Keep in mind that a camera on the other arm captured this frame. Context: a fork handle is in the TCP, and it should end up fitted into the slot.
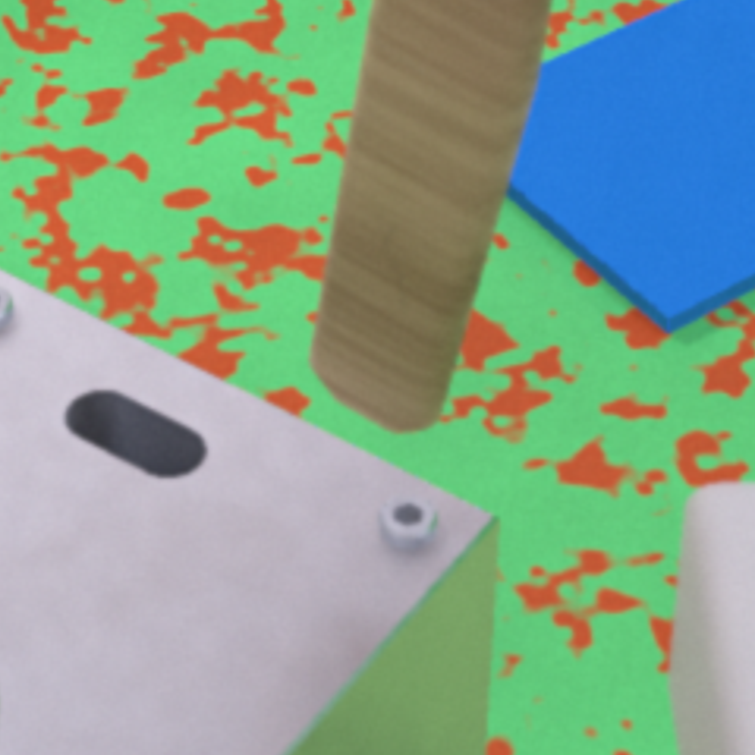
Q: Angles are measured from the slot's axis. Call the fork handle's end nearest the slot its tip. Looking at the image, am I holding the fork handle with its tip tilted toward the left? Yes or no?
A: Yes

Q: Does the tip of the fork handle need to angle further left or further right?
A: Further right

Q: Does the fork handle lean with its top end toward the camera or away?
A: toward

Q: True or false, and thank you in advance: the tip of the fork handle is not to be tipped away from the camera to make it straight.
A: True

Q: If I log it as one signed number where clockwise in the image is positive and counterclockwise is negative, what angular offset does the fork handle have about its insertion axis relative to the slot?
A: -5°

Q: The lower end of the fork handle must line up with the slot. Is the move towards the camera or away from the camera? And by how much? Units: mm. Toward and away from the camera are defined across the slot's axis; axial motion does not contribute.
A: 13 mm away

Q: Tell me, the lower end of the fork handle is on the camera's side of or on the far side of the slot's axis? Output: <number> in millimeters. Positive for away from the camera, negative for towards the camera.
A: -13
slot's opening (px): [135, 433]
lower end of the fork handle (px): [370, 405]
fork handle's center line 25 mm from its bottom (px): [405, 253]
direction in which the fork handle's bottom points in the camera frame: [-0.09, 0.44, 0.89]
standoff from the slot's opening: 15 mm
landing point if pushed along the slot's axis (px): [368, 538]
